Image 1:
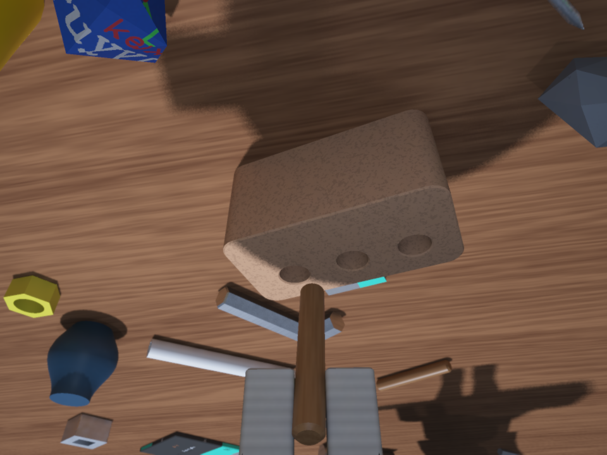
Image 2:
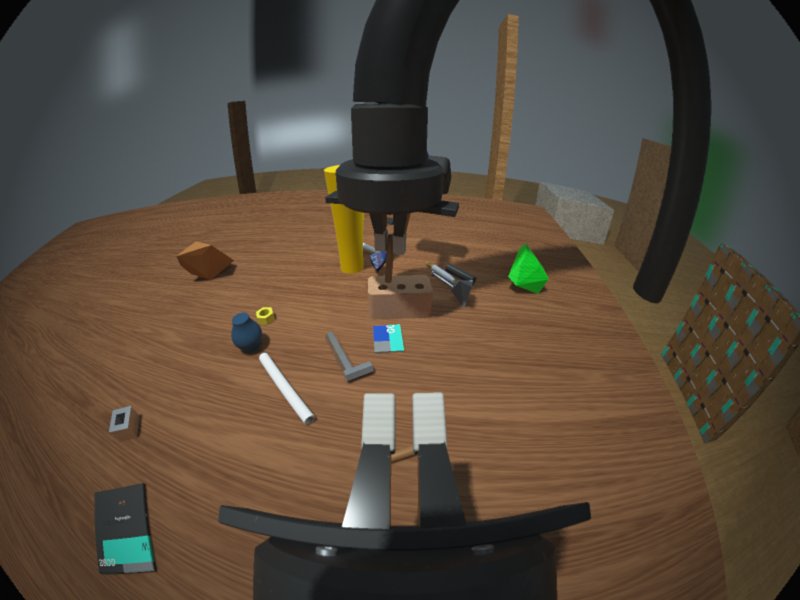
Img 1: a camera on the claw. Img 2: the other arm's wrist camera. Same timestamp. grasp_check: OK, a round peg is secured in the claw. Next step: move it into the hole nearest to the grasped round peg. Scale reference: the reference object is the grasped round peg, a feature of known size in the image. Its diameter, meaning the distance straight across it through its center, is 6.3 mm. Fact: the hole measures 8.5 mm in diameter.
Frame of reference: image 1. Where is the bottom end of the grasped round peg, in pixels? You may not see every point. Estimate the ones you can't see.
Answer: [312, 290]
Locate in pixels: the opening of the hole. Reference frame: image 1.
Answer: [294, 275]
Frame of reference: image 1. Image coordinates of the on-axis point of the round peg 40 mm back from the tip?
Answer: [308, 425]
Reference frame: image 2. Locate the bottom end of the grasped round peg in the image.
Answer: [388, 282]
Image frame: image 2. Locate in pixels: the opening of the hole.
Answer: [382, 287]
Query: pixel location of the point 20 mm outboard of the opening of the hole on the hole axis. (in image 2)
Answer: [382, 268]
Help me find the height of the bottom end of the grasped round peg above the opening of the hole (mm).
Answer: 5.6 mm
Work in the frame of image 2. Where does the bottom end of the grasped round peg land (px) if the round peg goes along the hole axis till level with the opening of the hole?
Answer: [388, 287]
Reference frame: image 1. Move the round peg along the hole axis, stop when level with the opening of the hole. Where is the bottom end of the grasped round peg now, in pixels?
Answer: [312, 273]
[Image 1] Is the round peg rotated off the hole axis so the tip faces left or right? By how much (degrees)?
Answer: right, 2°
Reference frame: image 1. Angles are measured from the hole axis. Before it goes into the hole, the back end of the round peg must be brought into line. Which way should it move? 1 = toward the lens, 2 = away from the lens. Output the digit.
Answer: 2
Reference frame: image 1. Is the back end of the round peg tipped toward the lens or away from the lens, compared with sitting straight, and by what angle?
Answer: Toward the lens, 19°
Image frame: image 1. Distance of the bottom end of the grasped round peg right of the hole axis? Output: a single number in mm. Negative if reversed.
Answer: 4.7
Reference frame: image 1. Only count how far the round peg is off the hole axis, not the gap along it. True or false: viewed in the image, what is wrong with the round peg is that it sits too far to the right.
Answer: True
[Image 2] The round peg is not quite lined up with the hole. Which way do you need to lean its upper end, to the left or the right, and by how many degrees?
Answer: To the left, 5°
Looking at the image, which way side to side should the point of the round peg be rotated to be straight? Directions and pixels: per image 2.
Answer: Right
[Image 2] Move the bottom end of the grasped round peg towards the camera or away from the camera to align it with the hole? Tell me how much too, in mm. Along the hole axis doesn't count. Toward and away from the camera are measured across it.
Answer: away, 0.7 mm
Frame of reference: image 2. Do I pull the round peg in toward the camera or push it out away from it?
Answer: Push it out away from the camera, 0.7 mm.
